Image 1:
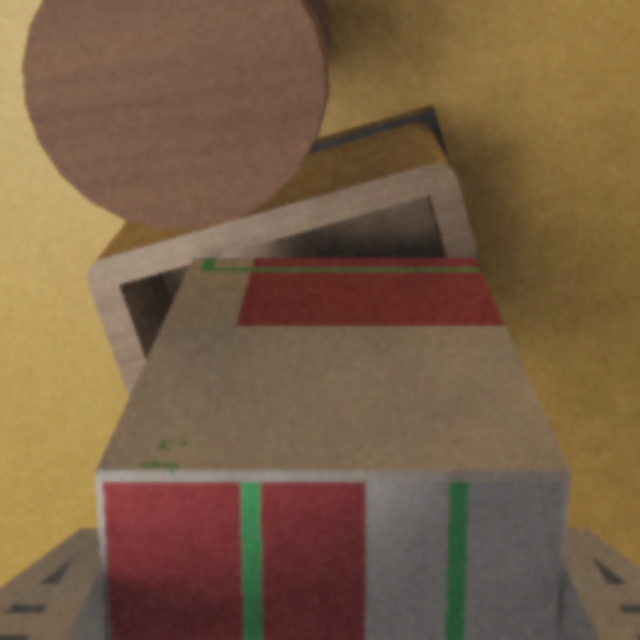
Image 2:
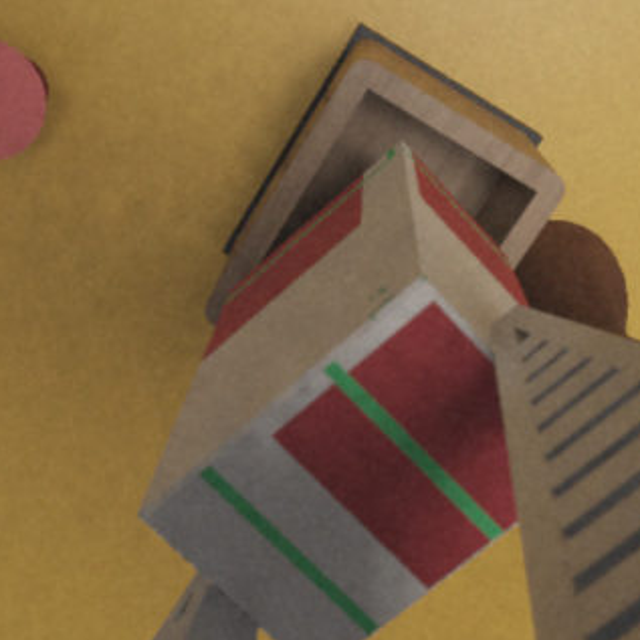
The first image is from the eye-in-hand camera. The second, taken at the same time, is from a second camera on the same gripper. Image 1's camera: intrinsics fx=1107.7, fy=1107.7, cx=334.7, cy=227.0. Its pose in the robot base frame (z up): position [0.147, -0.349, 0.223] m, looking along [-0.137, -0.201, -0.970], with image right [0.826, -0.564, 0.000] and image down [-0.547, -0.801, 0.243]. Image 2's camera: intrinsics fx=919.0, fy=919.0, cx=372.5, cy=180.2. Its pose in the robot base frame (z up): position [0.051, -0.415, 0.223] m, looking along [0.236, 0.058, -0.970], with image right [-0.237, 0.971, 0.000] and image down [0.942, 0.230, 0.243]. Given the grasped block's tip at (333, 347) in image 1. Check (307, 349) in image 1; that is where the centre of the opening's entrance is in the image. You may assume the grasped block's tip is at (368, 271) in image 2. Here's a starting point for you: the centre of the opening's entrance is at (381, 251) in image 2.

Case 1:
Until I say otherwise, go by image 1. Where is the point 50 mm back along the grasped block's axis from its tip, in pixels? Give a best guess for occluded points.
(333, 491)
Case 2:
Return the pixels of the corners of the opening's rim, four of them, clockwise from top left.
(118, 284), (430, 195), (491, 411), (193, 492)
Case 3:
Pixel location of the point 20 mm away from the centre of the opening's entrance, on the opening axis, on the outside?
(304, 396)
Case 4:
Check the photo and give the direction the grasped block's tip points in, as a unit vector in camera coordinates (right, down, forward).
[0.00, -0.24, 0.97]
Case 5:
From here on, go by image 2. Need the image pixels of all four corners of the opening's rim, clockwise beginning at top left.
(367, 87), (537, 191), (394, 401), (230, 309)
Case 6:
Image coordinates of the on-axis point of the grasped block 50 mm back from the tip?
(366, 388)
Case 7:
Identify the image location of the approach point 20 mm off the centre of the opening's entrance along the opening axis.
(383, 287)
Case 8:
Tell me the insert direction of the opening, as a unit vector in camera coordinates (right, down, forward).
[0.00, -0.24, 0.97]
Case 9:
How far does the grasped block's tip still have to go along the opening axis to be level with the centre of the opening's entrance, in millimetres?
1.5 mm
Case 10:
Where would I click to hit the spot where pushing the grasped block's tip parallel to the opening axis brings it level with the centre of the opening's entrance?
(368, 268)
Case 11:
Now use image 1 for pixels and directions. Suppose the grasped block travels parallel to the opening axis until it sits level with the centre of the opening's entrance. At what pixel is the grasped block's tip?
(334, 344)
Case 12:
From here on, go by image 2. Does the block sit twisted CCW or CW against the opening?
It sits twisted 16° CW.
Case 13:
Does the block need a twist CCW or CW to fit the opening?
It needs a 16° twist CCW.
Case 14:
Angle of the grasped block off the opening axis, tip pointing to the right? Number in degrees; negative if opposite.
0
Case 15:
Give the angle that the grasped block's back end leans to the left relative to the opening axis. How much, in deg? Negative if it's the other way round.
0
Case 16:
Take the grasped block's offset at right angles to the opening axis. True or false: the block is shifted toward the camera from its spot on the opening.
False
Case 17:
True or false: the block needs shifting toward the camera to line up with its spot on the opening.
True
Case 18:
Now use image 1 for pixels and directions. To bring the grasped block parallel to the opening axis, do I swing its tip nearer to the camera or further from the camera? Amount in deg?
0°
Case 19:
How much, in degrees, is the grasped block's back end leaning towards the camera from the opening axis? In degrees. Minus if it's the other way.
0
